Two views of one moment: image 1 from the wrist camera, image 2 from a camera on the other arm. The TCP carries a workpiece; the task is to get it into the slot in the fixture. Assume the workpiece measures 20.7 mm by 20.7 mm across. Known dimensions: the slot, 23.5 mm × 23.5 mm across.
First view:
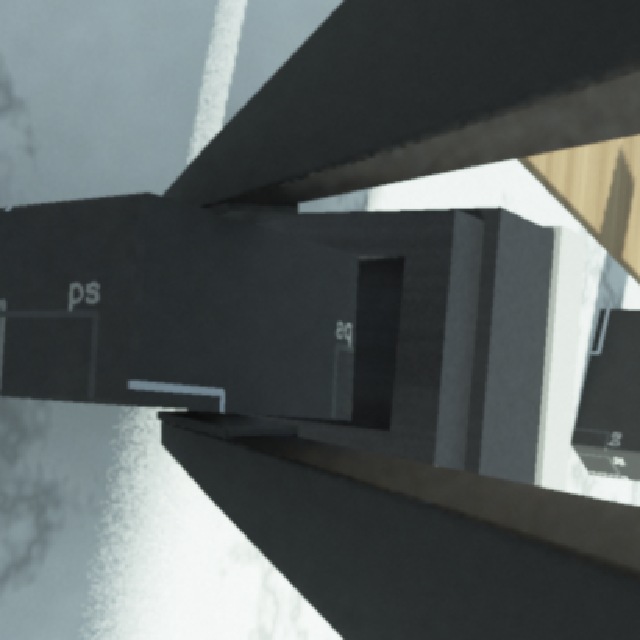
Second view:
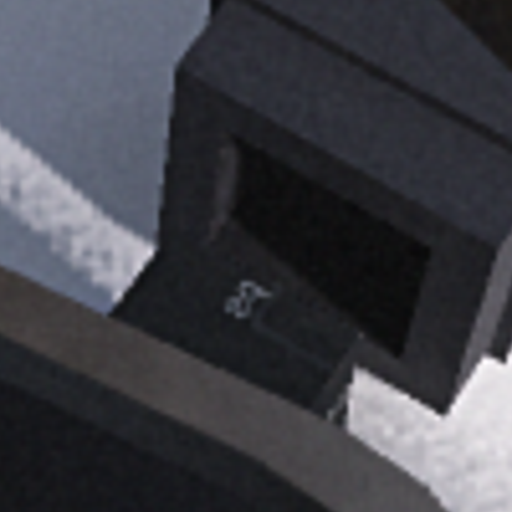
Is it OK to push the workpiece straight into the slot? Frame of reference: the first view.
Not yet. Twist the workpiece 3 degrees clockwise, as seen from its back end. Move the workpiece 1.4 mm to the far side. Then slide it straight in.
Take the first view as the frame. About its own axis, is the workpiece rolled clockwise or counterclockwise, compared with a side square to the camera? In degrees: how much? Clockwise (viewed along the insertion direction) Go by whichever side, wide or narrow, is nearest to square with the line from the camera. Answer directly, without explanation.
8 degrees counterclockwise
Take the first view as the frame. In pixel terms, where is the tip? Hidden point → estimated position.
(282, 337)
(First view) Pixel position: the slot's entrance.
(316, 338)
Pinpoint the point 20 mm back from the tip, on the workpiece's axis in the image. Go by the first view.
(196, 322)
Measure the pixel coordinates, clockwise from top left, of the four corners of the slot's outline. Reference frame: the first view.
(251, 255), (405, 255), (390, 431), (237, 412)
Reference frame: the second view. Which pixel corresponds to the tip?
(262, 328)
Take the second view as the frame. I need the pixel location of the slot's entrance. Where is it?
(314, 247)
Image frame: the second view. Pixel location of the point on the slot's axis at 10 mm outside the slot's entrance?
(263, 320)
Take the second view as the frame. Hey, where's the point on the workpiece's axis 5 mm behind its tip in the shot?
(236, 366)
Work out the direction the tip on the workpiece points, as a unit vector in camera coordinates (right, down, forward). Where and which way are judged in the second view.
[0.57, -0.64, 0.52]
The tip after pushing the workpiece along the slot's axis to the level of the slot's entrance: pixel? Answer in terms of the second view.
(321, 243)
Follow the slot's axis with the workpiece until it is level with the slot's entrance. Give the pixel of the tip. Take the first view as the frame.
(324, 343)
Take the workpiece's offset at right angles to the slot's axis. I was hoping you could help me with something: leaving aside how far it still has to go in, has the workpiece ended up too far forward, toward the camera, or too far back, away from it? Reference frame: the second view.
forward
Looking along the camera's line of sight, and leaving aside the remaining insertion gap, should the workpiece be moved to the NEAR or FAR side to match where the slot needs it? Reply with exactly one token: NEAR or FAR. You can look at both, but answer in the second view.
FAR
